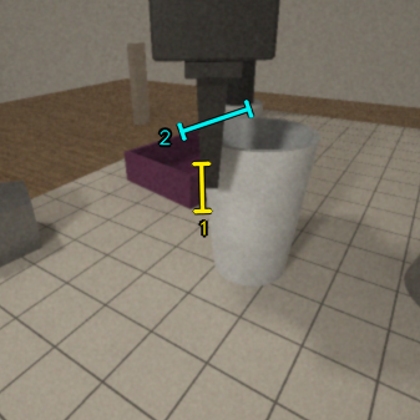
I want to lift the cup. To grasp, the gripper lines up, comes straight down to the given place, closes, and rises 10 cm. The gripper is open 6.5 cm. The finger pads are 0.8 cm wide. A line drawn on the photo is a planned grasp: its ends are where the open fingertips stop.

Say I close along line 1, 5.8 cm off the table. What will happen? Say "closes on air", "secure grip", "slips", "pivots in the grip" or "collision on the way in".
slips
